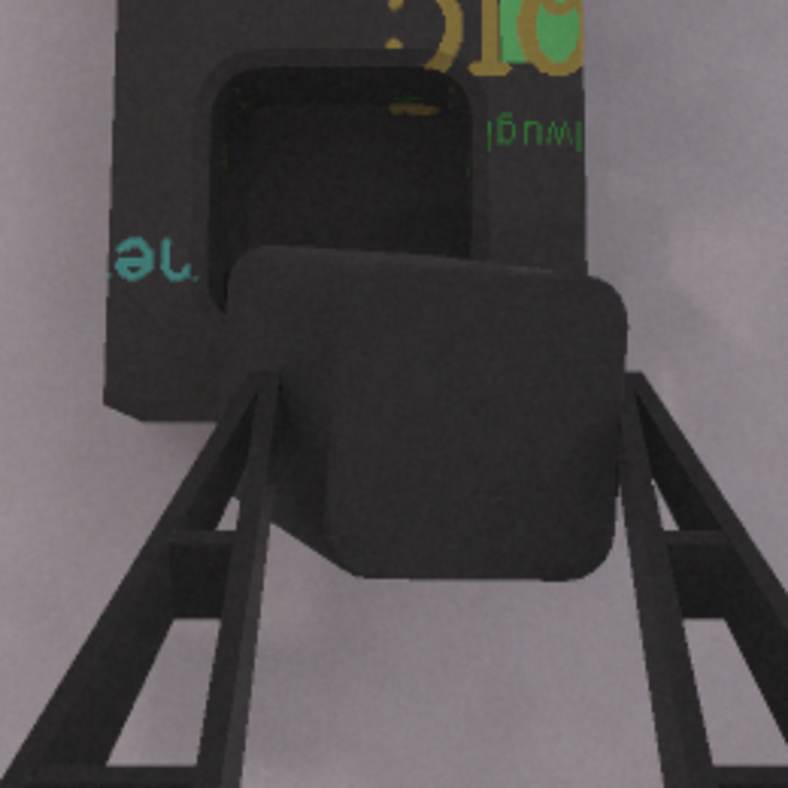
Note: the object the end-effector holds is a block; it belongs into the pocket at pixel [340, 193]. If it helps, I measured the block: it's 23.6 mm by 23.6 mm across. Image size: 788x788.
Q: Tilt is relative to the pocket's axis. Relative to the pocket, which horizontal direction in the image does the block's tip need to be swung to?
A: Right
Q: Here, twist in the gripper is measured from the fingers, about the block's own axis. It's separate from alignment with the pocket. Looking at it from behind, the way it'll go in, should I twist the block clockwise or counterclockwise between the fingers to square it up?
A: counterclockwise
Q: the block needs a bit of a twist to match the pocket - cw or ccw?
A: ccw
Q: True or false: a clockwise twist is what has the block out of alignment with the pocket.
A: True
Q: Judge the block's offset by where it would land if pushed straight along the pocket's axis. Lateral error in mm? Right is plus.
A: 0.7 mm
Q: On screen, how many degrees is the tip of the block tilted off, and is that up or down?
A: 10°, up
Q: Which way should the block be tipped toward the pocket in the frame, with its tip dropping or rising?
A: dropping
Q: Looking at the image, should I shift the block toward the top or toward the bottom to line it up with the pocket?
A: Shift it toward the top of the image.
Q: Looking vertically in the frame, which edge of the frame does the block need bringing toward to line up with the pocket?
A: The top edge
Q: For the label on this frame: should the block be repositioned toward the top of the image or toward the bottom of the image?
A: Top
